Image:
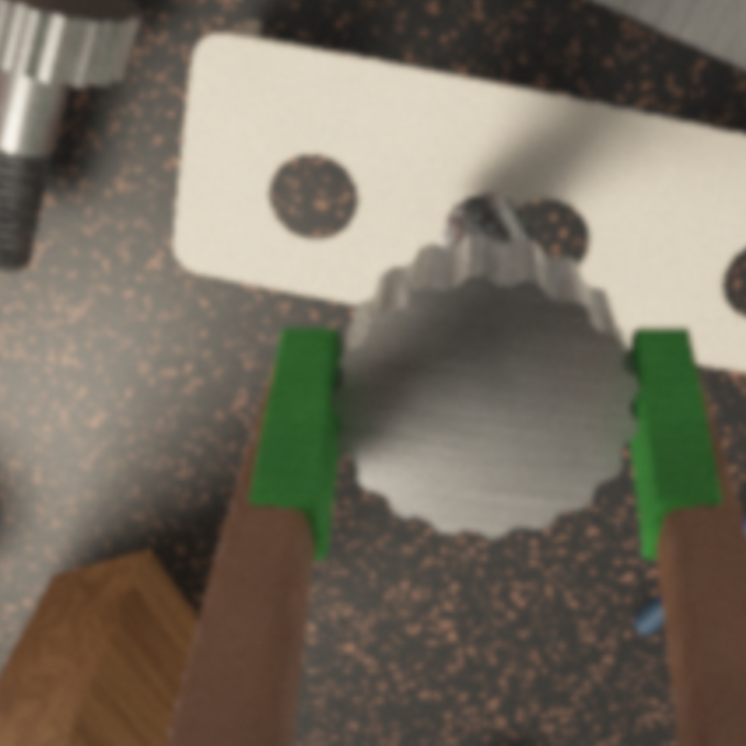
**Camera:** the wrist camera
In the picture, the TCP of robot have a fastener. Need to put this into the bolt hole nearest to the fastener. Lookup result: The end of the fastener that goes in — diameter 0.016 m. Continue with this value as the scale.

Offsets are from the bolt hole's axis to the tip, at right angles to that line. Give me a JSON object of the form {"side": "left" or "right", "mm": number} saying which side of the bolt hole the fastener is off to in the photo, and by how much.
{"side": "left", "mm": 11}
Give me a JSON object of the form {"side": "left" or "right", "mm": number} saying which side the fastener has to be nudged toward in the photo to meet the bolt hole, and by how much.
{"side": "right", "mm": 11}
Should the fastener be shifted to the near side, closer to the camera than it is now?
No
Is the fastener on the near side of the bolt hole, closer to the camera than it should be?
Yes
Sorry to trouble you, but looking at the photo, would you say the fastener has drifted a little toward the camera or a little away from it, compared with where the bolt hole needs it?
toward
